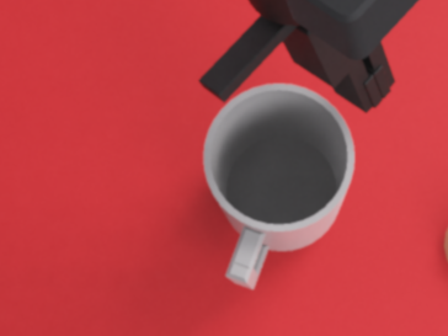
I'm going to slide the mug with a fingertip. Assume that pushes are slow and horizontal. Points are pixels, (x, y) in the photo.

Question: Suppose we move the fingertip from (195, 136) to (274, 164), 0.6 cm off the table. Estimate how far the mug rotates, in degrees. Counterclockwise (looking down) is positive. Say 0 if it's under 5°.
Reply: -22
